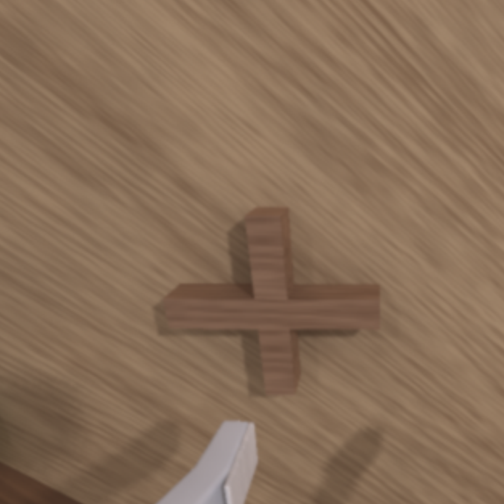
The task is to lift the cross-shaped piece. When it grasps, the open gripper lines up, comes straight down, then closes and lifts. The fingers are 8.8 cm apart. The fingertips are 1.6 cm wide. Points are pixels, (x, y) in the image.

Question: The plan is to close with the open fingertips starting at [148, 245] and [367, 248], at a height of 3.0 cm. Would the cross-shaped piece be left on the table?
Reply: Yes.
